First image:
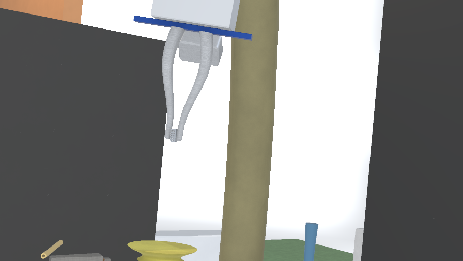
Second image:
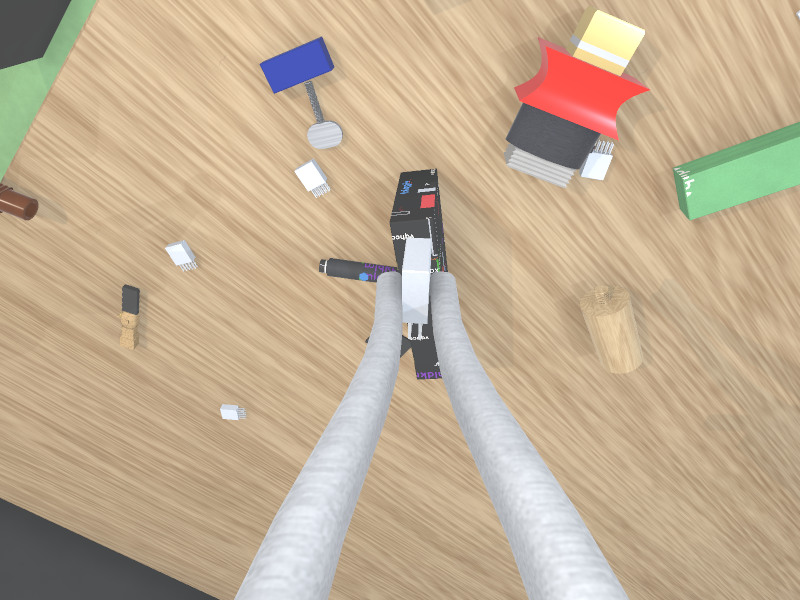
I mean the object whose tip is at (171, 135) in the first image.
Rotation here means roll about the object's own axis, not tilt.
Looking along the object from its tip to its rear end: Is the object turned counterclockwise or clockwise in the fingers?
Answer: counterclockwise
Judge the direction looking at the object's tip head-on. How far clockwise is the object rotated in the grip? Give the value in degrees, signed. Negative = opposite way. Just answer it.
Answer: -5
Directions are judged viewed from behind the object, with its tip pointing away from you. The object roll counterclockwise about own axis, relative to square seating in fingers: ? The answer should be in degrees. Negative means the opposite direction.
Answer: -5
